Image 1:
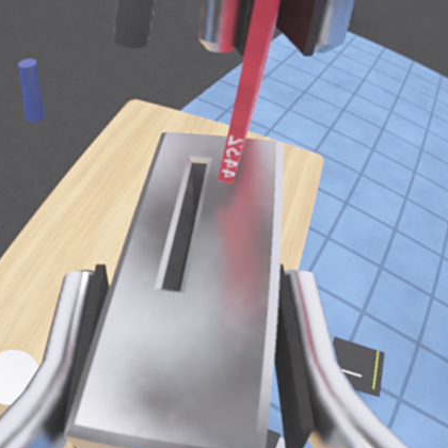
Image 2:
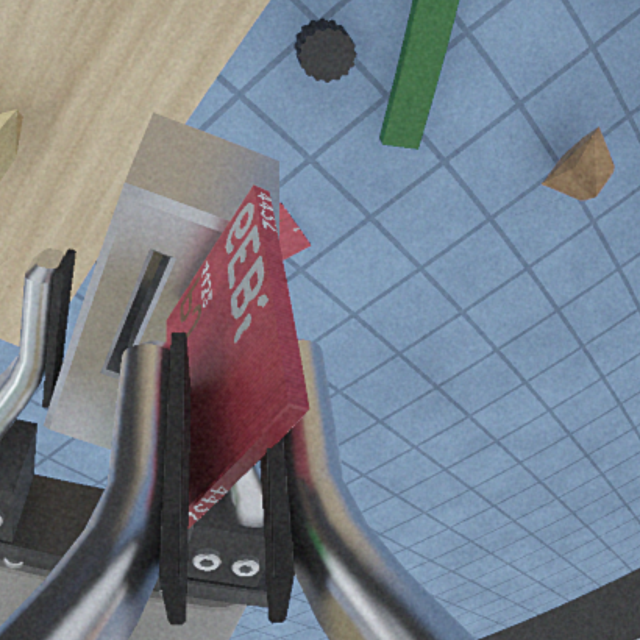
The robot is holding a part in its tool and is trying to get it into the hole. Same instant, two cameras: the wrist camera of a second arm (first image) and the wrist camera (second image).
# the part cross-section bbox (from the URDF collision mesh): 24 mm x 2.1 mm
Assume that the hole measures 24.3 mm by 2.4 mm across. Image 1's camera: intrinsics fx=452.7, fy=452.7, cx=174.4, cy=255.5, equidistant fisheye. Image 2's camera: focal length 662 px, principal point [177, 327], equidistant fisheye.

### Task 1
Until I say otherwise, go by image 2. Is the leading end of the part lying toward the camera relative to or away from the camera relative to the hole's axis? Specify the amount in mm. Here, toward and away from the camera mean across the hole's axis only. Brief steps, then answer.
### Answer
Image 2: leading end at [213, 259], hole at [134, 320]
Image 1: leading end at [240, 134], hole at [186, 215]
Let g be the gap along the axis, d the offset away from image 2's camera, and s the offset to the right in image 2
s ≈ 8.6 mm
In image 2 it looks -10.0 mm out along the axis: 0.67 g + 0.74 d - 0.05 s = -10.0
In image 1 it looks 12.5 mm out along the axis: 0.7 g - 0.72 d - 0.02 s = 12.5
Solving: g = 2.5 mm, d = -15.2 mm
=> 15.2 mm toward
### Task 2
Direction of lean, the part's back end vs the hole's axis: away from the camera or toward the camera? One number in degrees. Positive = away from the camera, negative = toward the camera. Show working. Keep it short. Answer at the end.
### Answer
If it were straight, the part would be seen about 36° from end-on
It's seen about 39° from end-on
Its back end leans 39 - 36 = 3° away from the camera, so its leading end points toward the camera
=> 3
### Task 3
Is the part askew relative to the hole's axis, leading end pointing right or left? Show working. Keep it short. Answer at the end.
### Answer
Leading end at [213, 259]
30 mm back along its center line: [227, 462]
If it were straight, that would be at [185, 449]
The difference has a component of 44.7 px right
At about 10.69 px/mm, that's 44.7 / 10.69 = 4.2 mm
Its back end leans asin(4.2 / 30) = 8° that way, so its leading end points left
=> left
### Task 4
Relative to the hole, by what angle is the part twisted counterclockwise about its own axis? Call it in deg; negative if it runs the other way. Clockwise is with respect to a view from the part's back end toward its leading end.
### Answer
-6
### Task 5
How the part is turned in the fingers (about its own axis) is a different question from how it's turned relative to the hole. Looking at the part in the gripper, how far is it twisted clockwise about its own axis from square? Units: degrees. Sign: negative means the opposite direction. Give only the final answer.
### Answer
29
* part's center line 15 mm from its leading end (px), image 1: [259, 51]
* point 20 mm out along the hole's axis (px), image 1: [180, 87]
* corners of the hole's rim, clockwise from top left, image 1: [191, 159], [207, 160], [180, 288], [160, 285]
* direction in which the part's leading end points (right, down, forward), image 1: [-0.09, 0.59, 0.80]
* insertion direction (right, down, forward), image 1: [0.05, 0.63, 0.78]
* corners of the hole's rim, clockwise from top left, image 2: [152, 254], [170, 260], [119, 377], [105, 372]
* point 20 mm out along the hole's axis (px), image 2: [106, 427]
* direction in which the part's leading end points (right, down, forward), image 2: [0.00, -0.71, 0.71]
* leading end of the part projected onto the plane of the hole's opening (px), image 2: [215, 248]
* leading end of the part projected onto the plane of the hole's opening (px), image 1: [239, 146]
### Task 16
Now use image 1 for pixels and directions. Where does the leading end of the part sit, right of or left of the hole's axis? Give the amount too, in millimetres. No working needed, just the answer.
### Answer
7.7 mm right
